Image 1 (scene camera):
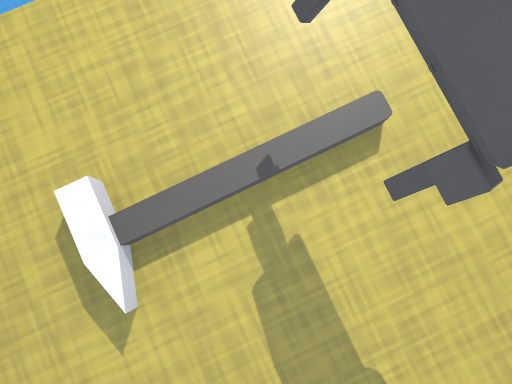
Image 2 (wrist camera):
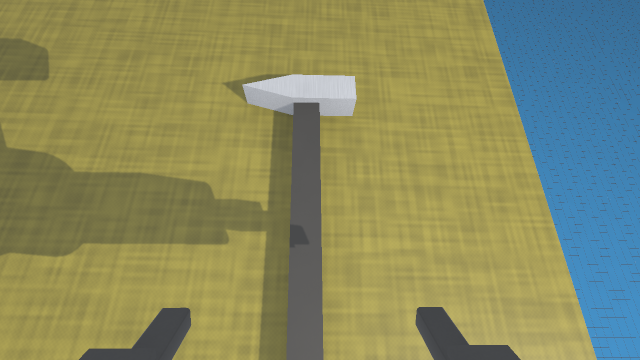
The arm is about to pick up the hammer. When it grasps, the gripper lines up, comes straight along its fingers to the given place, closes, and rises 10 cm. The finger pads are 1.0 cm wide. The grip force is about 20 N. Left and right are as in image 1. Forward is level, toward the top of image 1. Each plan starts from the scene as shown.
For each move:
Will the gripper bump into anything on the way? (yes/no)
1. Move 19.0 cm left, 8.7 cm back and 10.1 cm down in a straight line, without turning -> yes
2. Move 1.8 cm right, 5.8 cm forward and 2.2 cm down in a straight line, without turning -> no
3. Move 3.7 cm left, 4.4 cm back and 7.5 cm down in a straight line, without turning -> no
